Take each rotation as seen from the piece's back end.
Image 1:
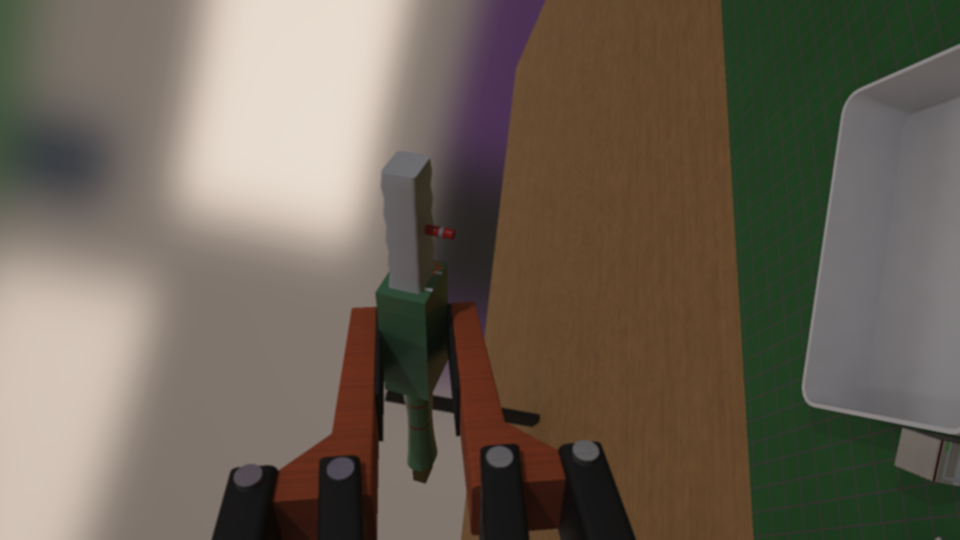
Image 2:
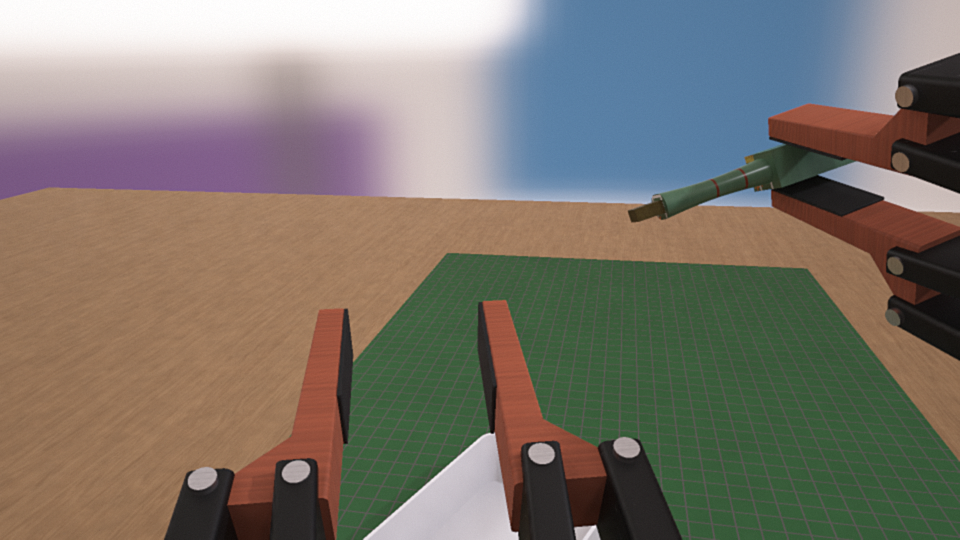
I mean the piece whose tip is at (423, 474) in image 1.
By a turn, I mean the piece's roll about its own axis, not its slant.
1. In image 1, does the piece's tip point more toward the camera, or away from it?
Away
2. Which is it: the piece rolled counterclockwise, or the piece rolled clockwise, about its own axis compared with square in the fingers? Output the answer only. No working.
Clockwise
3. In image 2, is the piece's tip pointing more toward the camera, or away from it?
Toward
